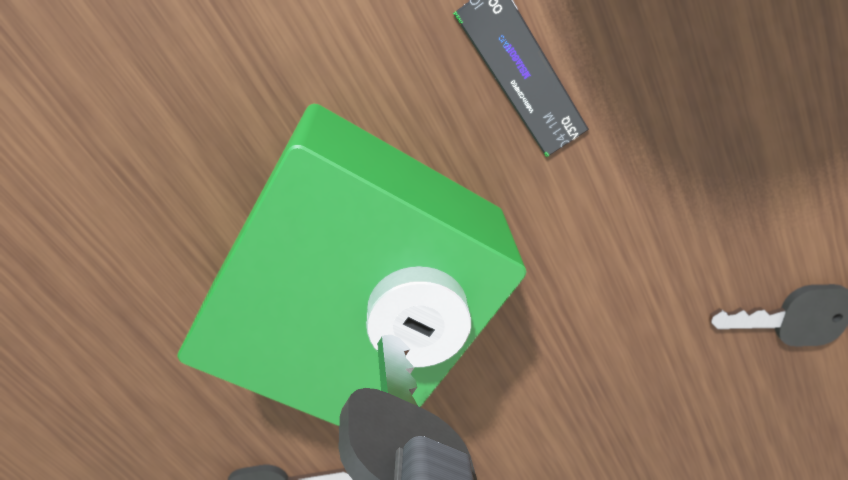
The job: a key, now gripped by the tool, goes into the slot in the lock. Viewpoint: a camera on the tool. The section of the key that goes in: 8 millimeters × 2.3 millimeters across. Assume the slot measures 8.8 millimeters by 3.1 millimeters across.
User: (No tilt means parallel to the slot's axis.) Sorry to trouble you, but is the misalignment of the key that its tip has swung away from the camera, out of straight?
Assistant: Yes
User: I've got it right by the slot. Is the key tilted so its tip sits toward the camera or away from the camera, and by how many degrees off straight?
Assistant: Tip away from the camera, 8°
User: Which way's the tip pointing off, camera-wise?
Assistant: Away from the camera.
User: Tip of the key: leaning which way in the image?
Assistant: Left
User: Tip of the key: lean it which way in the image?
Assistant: Right
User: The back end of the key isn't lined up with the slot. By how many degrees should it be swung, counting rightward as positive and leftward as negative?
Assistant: -4°
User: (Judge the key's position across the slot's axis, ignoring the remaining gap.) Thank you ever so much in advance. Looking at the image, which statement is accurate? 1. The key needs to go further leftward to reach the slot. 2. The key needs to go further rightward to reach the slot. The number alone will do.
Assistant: 2
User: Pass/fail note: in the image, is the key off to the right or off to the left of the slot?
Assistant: Off to the left
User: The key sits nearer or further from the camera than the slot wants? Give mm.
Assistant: Nearer, 8.1 mm.
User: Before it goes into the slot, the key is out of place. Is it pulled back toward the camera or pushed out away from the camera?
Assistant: Pulled back
